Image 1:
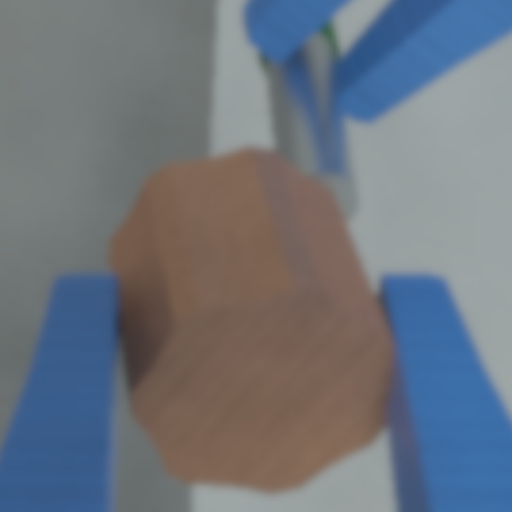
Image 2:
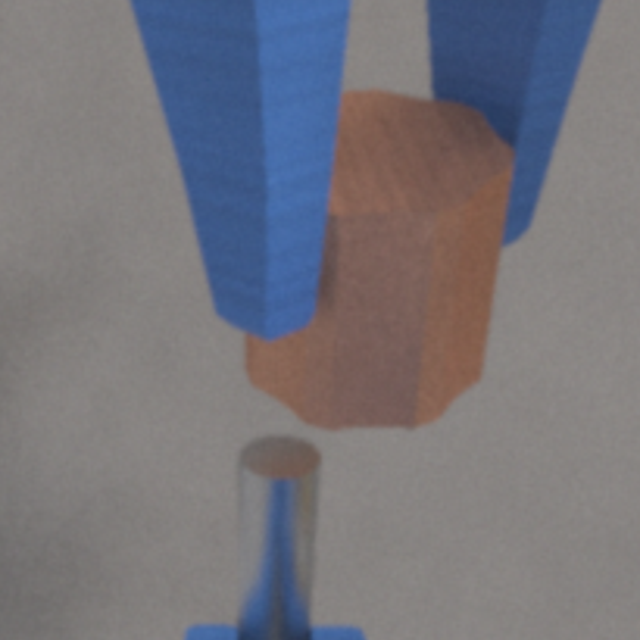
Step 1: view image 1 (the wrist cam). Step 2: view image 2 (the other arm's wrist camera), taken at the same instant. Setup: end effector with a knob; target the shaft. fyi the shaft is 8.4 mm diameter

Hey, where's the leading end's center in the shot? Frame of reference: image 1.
(226, 245)
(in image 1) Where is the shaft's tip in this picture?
(319, 204)
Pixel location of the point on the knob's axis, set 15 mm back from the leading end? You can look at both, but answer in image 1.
(252, 340)
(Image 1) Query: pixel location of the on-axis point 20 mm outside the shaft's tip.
(337, 337)
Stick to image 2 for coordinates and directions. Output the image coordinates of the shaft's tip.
(280, 456)
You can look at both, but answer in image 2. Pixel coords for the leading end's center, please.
(362, 361)
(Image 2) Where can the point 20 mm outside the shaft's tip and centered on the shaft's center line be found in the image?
(287, 272)
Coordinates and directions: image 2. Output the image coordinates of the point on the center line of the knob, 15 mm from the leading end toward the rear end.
(371, 228)
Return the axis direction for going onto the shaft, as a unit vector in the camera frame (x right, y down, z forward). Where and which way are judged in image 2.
[0.00, 0.80, 0.61]
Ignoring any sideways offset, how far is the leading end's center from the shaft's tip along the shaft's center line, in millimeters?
7.9 mm
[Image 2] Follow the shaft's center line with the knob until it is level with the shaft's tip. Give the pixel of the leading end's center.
(356, 427)
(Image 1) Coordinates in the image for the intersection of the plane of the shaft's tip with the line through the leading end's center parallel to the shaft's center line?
(223, 196)
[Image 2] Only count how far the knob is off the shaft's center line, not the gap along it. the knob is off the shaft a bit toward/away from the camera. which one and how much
away, 6.6 mm
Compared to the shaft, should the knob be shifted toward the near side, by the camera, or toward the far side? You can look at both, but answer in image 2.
Toward the near side, 6.6 mm.
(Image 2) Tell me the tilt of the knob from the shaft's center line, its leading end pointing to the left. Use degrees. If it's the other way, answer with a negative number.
-1
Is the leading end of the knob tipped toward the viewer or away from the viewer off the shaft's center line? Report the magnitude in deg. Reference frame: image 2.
8° away
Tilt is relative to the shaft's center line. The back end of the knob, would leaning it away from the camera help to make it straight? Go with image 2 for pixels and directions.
Yes
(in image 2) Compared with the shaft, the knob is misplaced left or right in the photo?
Right
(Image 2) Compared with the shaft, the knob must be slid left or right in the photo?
Left
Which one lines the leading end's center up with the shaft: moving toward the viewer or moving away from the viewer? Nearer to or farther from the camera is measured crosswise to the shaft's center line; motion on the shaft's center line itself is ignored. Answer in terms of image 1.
Away
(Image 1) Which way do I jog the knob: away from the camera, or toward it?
away
